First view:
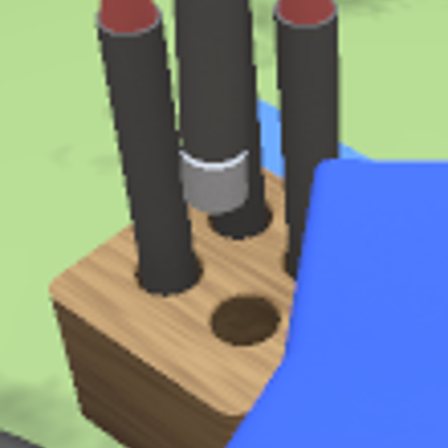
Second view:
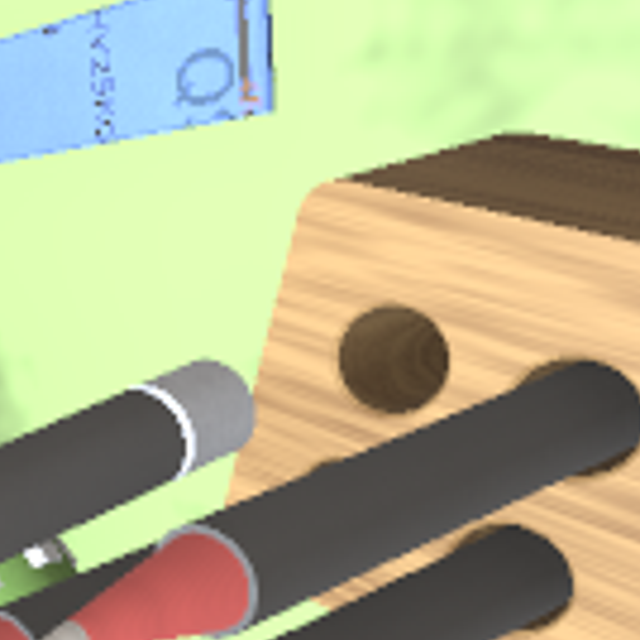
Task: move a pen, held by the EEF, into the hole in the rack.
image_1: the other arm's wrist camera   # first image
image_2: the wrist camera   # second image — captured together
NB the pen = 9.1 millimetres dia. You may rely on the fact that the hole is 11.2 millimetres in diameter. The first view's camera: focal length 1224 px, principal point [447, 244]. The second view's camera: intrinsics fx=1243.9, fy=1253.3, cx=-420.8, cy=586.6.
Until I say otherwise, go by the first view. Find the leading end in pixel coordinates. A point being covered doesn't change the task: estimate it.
[215, 198]

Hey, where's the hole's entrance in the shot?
[245, 318]

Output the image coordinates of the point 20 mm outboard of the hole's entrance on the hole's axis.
[236, 228]

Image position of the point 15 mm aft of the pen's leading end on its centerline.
[213, 112]

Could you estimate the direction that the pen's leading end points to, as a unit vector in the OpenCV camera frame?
[-0.10, 0.75, 0.65]

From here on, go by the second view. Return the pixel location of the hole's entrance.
[388, 361]

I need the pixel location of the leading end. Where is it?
[218, 404]

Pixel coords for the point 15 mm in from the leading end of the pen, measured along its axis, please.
[101, 457]

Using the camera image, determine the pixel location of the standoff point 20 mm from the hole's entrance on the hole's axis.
[260, 409]

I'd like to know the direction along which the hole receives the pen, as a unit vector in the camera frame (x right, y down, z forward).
[0.87, -0.30, 0.39]

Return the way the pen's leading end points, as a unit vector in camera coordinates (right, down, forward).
[0.87, -0.36, 0.34]

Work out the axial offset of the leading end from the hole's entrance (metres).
0.0278

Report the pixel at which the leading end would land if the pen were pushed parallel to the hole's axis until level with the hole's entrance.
[403, 337]

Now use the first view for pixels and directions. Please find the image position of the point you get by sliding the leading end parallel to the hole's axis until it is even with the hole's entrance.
[230, 326]

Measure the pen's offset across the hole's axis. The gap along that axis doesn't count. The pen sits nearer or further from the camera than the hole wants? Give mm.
Nearer, 1.4 mm.

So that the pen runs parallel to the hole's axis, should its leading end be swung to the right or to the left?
right

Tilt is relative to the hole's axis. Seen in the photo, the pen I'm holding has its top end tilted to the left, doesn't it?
No

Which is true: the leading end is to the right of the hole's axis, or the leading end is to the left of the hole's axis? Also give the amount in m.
0.0025 m left

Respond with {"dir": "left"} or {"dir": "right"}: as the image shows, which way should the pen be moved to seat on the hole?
{"dir": "right"}
